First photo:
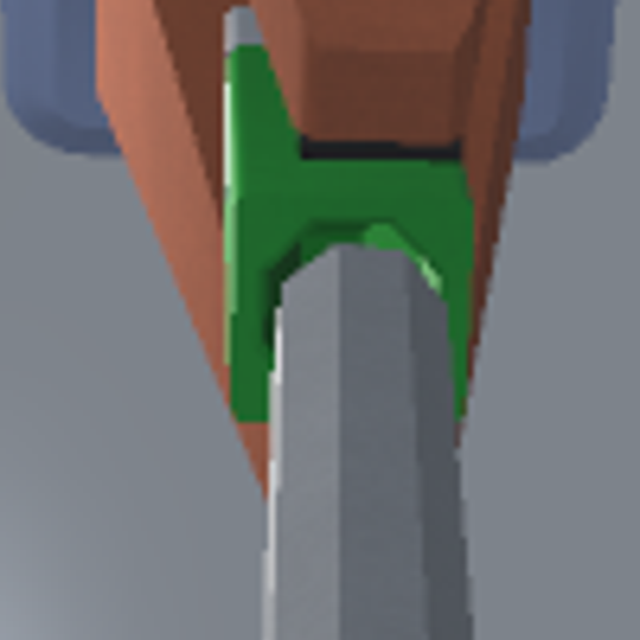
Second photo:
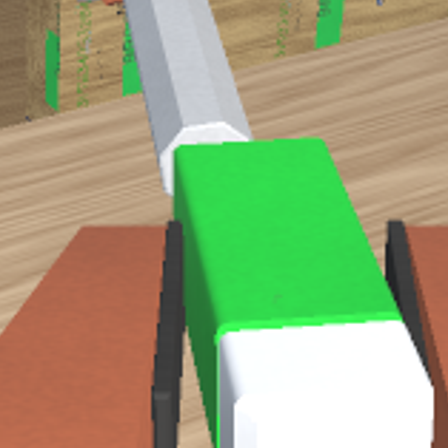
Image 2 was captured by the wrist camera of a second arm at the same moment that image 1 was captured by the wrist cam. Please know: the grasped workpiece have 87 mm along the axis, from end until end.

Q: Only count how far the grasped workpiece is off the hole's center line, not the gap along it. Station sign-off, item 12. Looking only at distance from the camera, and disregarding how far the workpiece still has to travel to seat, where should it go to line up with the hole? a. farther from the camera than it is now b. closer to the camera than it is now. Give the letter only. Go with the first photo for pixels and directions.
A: a

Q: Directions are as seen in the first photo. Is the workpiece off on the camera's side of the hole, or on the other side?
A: the camera's side

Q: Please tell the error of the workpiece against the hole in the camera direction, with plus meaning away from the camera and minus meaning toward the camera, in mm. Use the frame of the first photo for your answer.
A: -2.4 mm

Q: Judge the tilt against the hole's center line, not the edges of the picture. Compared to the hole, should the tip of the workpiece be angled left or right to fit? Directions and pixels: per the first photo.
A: Left.

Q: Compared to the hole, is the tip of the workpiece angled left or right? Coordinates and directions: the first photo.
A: Right.
